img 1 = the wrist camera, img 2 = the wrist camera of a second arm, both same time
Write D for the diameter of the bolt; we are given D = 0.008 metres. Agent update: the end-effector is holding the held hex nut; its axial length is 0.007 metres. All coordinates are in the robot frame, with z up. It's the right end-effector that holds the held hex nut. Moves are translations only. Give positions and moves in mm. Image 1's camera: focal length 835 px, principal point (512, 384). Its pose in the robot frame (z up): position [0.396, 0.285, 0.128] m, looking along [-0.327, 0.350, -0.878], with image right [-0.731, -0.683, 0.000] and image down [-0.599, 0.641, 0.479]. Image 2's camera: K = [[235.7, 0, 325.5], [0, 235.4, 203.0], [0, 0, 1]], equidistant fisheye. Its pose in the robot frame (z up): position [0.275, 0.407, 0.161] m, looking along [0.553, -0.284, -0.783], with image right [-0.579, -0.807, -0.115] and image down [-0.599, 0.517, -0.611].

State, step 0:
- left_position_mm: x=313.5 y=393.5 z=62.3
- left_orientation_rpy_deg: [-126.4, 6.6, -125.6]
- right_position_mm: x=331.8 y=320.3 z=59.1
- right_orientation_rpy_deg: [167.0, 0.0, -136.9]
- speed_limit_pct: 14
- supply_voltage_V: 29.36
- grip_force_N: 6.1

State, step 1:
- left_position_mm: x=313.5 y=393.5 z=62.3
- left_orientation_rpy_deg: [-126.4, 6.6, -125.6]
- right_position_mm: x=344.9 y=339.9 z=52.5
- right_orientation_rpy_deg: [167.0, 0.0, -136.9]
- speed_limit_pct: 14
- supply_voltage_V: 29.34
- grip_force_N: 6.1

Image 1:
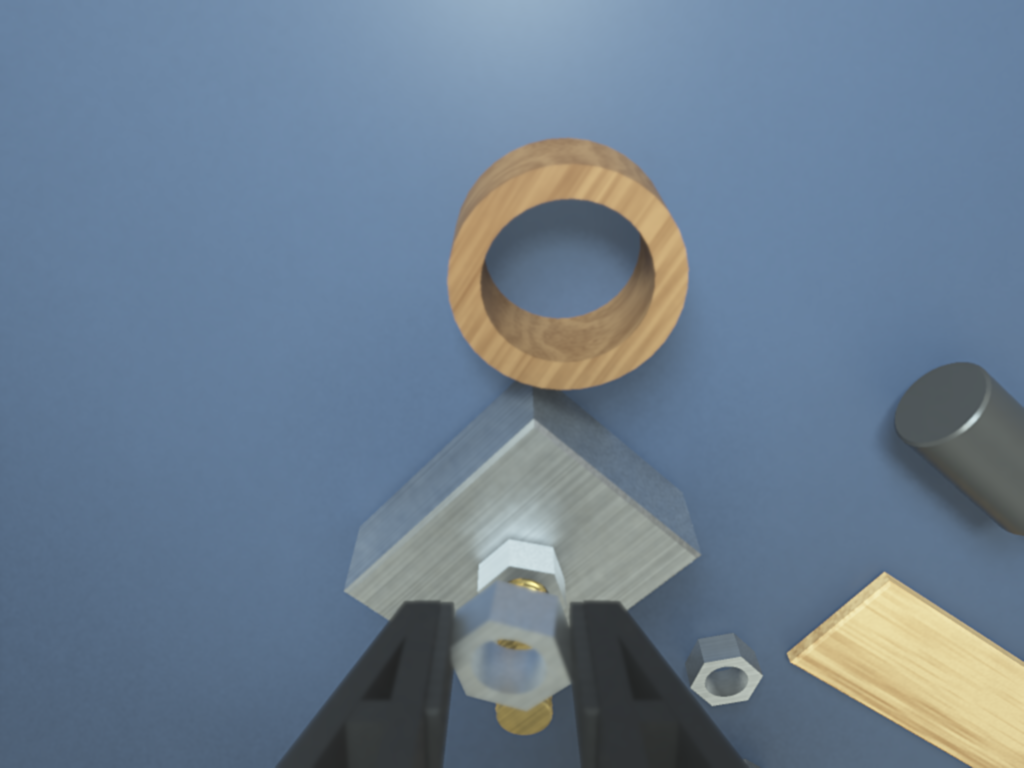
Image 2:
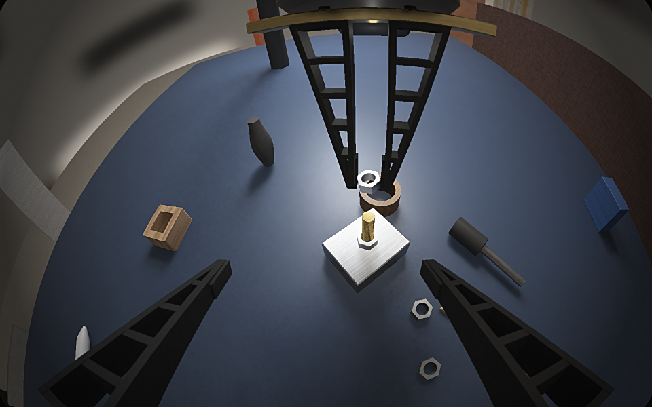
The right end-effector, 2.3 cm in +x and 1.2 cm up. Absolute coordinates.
x=367.9 y=339.9 z=64.5
